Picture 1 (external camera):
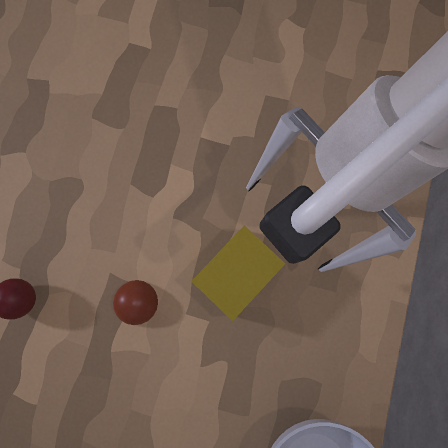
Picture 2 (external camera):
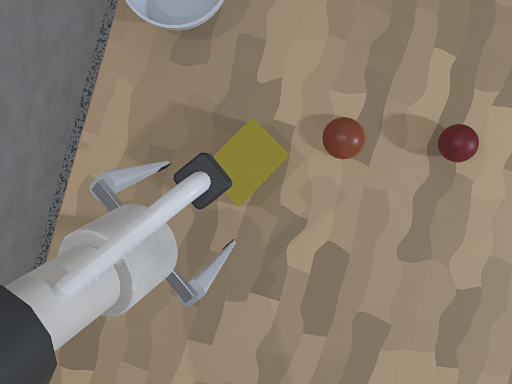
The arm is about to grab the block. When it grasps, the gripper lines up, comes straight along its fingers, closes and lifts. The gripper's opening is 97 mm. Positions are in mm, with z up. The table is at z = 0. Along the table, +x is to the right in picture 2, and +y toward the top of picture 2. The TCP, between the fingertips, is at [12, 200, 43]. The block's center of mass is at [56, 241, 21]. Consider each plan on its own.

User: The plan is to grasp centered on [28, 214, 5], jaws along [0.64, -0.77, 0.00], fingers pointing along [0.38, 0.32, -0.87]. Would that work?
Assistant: No

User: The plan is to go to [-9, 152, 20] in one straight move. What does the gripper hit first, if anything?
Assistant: Nothing

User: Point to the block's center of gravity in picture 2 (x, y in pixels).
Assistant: [245, 163]
